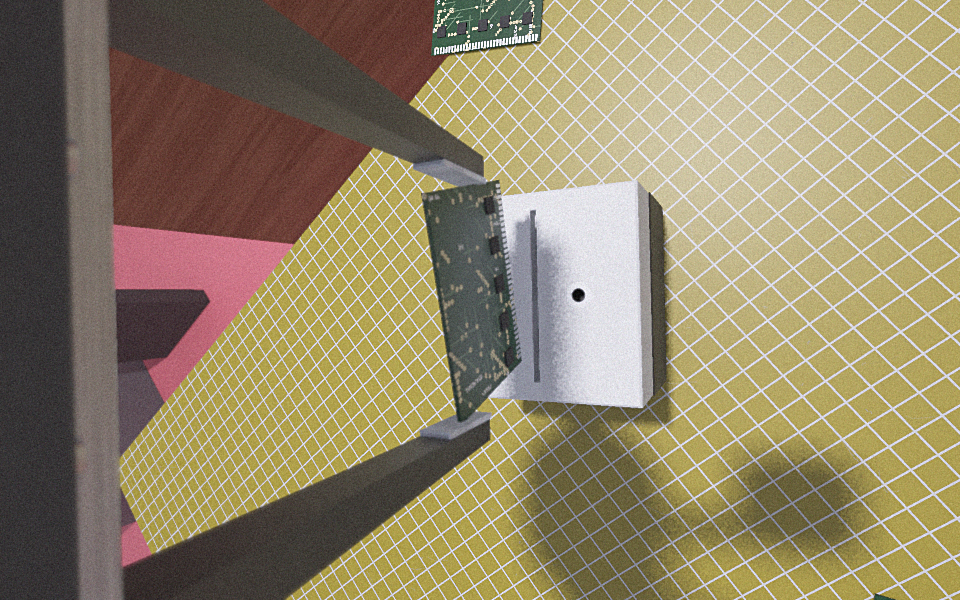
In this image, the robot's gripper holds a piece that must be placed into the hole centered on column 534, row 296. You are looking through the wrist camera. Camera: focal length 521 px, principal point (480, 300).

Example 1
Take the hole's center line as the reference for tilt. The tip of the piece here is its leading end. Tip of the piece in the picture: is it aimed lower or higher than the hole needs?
higher
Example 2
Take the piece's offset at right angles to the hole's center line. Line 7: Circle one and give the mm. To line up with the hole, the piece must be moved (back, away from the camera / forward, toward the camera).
Forward, toward the camera, 3.0 mm
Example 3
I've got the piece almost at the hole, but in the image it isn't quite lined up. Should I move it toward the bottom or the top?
bottom
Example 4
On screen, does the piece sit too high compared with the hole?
Yes
